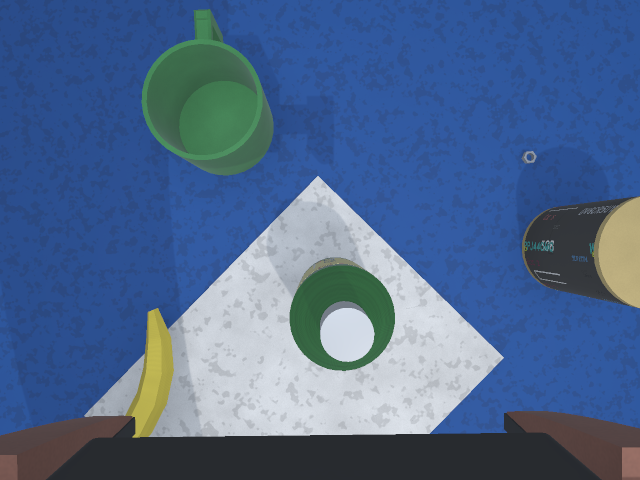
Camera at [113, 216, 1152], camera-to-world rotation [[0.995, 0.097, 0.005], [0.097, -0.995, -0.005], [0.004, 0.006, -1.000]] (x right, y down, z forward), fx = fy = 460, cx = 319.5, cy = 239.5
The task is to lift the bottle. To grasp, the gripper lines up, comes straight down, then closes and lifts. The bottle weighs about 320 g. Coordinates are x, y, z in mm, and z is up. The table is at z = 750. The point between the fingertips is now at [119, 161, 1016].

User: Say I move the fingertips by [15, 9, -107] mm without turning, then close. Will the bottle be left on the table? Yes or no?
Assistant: No
